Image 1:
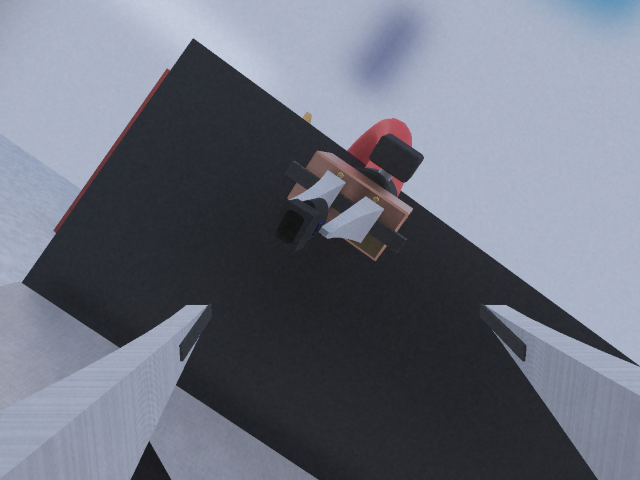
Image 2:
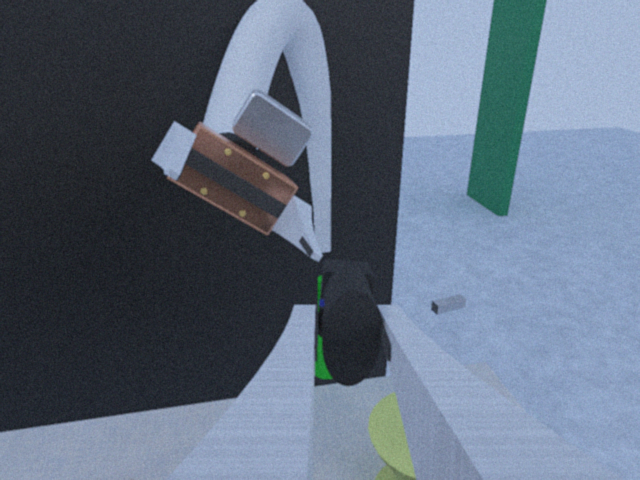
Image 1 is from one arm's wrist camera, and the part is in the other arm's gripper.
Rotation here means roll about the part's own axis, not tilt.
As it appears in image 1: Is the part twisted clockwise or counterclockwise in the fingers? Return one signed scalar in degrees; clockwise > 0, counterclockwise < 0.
-4
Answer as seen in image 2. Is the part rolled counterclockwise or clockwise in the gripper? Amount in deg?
4° clockwise
